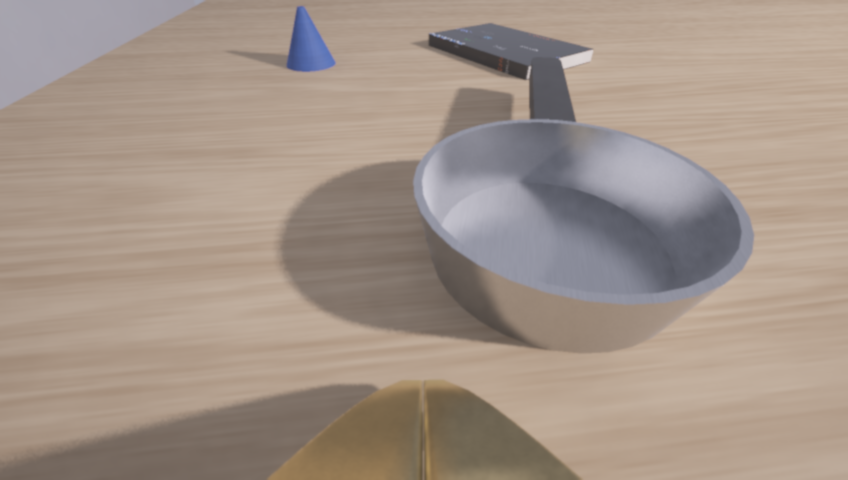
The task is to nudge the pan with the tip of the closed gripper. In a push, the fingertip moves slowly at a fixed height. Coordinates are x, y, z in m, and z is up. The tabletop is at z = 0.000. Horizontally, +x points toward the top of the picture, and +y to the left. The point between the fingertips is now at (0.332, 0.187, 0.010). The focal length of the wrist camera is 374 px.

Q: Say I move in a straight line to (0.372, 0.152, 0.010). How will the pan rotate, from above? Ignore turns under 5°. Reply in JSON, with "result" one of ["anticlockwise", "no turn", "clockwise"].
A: {"result": "no turn"}

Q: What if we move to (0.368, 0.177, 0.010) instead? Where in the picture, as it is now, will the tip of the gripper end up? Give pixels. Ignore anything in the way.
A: (449, 294)
